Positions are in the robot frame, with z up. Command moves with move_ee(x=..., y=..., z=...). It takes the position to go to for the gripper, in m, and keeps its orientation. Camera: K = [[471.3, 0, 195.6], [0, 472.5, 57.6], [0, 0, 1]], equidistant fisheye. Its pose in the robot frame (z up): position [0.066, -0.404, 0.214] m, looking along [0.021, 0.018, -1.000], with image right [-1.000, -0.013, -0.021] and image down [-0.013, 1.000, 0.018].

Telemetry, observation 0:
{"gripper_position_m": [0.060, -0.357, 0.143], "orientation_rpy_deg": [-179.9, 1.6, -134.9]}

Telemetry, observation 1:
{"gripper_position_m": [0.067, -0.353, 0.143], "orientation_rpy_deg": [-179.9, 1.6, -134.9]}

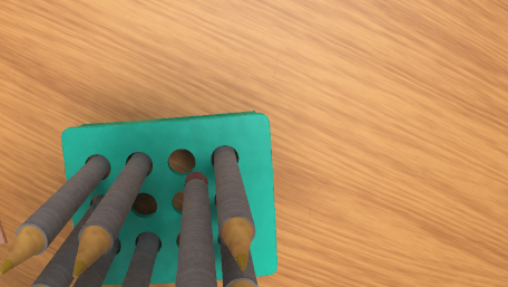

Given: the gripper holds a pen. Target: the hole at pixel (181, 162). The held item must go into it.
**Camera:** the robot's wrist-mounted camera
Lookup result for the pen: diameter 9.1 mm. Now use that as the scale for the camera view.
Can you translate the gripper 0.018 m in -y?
move_ee(x=0.067, y=-0.371, z=0.143)
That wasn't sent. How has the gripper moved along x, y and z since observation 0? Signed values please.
[0.007, 0.004, 0.000]
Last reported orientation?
[-179.9, 1.6, -134.9]
